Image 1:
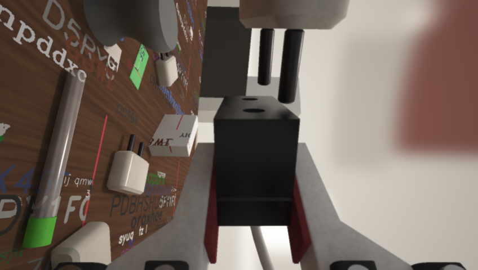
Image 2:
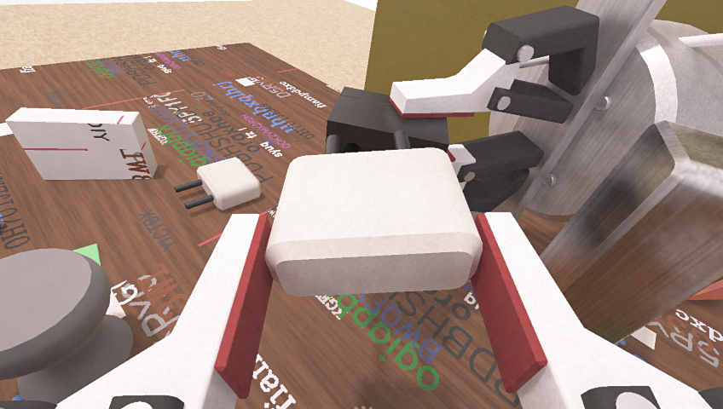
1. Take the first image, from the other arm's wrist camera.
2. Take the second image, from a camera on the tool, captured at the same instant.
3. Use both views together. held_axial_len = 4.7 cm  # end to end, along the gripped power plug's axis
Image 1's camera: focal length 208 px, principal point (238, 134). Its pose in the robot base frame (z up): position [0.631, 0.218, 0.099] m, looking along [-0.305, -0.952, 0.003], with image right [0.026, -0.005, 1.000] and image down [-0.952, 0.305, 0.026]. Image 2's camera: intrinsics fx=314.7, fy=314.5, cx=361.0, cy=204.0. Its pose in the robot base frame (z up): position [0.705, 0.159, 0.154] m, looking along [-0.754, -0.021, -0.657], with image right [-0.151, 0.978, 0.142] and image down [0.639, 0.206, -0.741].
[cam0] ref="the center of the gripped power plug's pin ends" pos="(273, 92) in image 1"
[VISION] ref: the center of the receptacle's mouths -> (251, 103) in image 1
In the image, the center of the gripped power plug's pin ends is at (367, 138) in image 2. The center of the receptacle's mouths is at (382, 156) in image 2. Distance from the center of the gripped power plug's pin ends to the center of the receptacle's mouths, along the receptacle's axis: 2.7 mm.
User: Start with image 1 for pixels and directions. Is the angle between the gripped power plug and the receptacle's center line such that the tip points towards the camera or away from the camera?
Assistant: Away
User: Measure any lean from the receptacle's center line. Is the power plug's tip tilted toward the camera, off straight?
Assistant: No.
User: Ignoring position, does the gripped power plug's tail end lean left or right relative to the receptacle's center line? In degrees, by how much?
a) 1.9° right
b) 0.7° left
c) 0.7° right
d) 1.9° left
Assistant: a
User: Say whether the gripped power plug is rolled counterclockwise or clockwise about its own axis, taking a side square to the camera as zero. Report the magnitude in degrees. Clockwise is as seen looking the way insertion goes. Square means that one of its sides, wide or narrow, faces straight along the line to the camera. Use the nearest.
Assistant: Counterclockwise, 21.3°
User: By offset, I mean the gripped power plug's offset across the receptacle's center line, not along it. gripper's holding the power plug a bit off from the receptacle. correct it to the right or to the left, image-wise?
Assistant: to the left
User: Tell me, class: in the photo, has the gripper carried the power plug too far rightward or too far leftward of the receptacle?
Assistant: It has carried it too far rightward.
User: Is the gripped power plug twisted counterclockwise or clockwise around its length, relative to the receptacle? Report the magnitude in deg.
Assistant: Counterclockwise, 11.6°
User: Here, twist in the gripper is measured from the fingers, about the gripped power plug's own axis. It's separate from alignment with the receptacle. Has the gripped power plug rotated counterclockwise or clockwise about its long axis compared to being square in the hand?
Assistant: Counterclockwise
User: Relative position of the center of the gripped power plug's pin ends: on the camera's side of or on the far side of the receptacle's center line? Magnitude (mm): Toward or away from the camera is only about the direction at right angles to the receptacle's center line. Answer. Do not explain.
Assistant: Far side, 6.3 mm
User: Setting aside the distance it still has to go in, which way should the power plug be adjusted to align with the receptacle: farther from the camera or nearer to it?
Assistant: Nearer
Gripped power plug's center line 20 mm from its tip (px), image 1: (280, 15)
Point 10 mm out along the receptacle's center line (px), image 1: (252, 66)
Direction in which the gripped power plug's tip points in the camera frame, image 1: [-0.01, 0.89, 0.46]
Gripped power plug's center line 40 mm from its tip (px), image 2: (372, 245)
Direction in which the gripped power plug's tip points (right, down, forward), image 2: [-0.01, -0.67, 0.74]
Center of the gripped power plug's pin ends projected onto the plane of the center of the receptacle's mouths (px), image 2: (368, 133)
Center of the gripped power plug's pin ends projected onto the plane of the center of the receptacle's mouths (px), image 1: (272, 101)
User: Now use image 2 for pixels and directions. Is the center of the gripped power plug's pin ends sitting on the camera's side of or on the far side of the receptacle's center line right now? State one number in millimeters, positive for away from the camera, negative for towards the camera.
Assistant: -6.6
